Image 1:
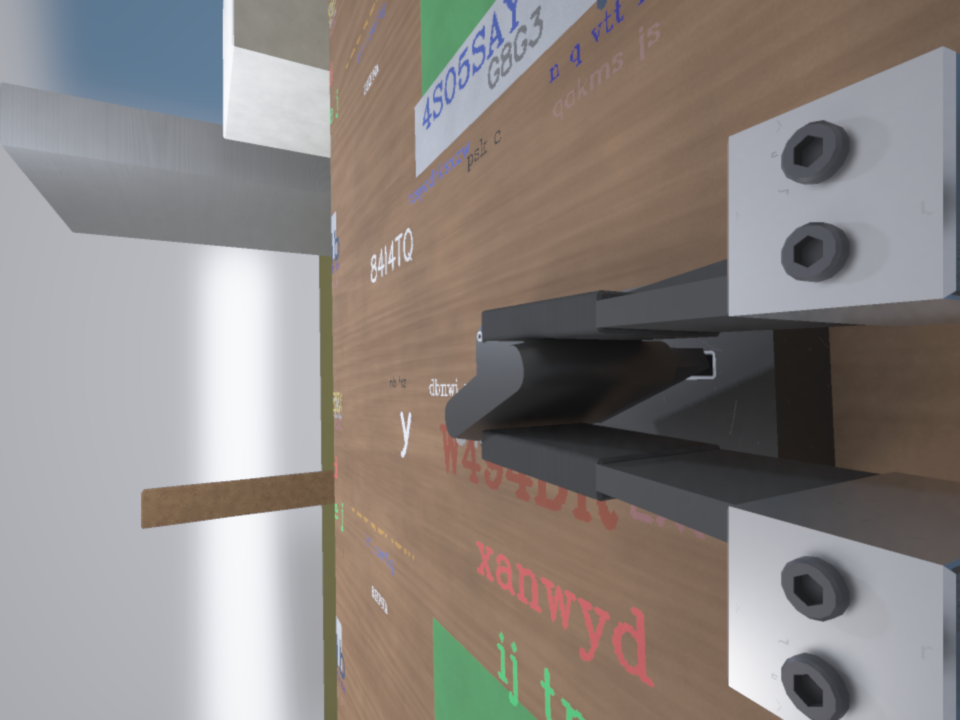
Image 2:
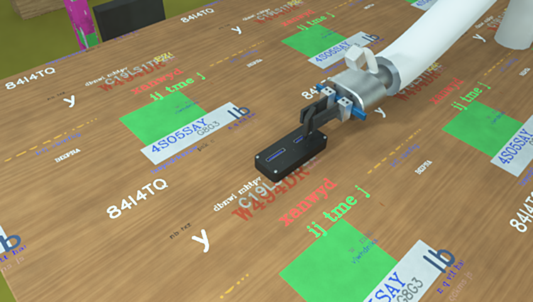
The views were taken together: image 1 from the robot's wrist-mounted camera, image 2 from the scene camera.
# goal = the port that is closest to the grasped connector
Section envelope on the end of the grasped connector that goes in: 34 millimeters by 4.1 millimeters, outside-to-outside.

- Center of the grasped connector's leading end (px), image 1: [647, 389]
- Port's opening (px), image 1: [649, 367]
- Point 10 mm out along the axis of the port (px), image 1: [617, 367]
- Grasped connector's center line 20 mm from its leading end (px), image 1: [576, 392]
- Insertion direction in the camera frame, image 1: [0.88, 0.00, 0.48]
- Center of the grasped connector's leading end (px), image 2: [307, 133]
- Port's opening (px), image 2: [302, 136]
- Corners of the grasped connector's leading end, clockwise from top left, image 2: [310, 126], [312, 127], [304, 141], [302, 140]
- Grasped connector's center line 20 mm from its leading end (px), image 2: [308, 124]
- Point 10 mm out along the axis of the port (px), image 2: [303, 132]
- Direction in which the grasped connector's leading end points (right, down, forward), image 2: [-0.02, 0.71, 0.71]
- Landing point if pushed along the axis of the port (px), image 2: [307, 136]
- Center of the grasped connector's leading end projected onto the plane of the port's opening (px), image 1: [667, 388]

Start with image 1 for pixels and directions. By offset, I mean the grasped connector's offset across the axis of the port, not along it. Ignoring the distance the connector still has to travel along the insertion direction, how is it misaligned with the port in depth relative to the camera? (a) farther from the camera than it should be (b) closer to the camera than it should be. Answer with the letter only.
b

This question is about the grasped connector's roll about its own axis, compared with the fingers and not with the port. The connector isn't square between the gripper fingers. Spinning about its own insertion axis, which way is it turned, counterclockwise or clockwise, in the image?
counterclockwise

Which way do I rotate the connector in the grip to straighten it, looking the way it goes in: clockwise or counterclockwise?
clockwise

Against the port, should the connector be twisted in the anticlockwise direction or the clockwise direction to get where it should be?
clockwise

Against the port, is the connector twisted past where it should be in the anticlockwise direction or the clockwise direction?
anticlockwise
